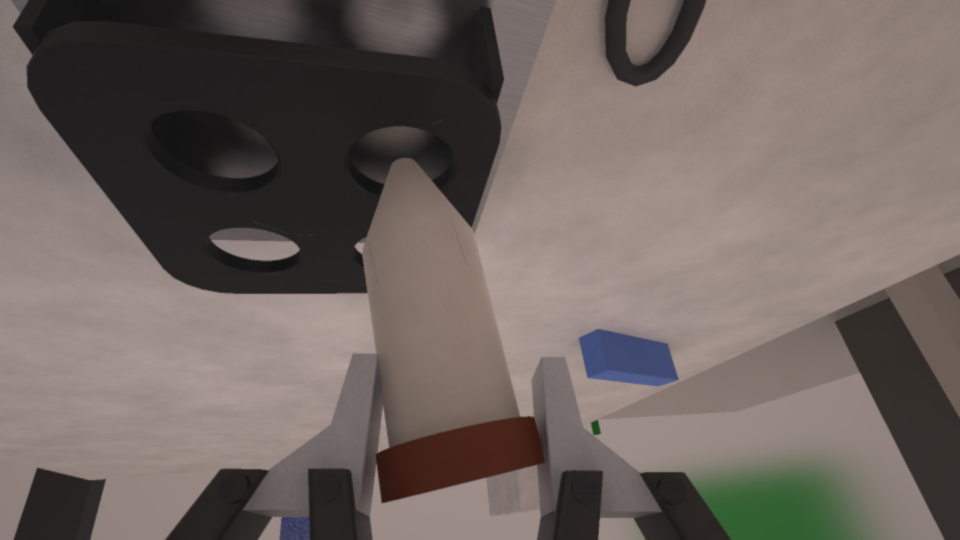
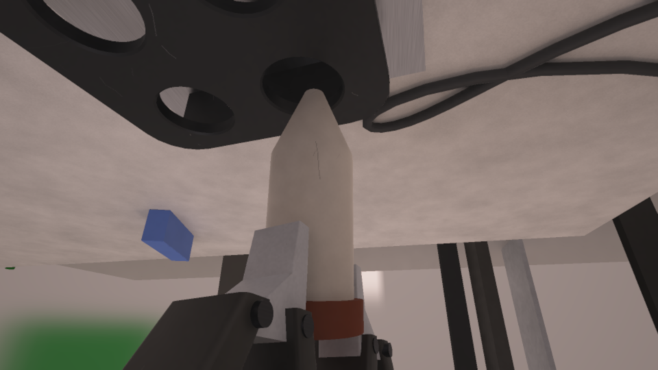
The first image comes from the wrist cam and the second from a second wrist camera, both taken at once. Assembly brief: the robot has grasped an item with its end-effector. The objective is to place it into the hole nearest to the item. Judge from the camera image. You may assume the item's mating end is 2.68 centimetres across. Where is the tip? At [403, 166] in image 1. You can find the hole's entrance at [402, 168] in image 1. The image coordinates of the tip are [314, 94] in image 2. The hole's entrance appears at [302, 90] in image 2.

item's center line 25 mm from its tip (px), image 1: [420, 250]
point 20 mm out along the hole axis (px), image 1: [404, 230]
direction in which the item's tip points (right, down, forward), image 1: [-0.22, -0.89, 0.40]
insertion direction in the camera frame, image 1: [-0.10, -0.87, 0.48]
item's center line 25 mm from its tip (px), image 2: [312, 160]
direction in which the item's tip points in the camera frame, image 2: [0.01, -0.96, 0.30]
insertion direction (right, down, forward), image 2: [0.01, -0.90, 0.43]
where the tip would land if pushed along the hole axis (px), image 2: [314, 87]
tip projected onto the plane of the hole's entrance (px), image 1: [403, 157]
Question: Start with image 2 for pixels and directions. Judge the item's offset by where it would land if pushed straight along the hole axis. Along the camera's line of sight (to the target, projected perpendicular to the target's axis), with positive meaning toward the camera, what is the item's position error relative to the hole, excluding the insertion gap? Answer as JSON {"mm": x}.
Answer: {"mm": 1.7}
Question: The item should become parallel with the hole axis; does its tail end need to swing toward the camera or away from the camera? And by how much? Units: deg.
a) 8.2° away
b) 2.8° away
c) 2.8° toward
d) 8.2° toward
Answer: d
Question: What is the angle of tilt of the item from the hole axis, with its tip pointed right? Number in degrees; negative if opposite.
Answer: -0.2
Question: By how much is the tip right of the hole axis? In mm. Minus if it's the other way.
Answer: 4.2
